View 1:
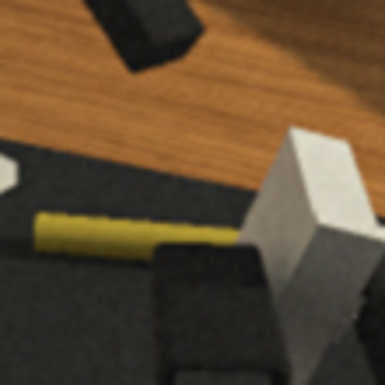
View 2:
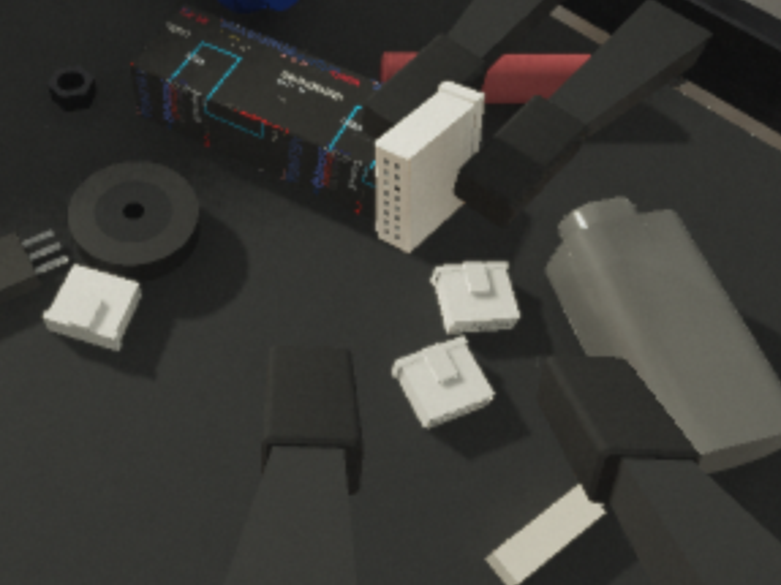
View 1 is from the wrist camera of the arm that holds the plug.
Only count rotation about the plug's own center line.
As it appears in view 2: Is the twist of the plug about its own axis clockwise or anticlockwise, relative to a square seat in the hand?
anticlockwise
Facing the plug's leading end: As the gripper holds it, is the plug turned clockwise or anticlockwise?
anticlockwise
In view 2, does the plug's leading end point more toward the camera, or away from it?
toward
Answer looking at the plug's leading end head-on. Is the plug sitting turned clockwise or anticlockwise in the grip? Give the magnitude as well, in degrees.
15° anticlockwise
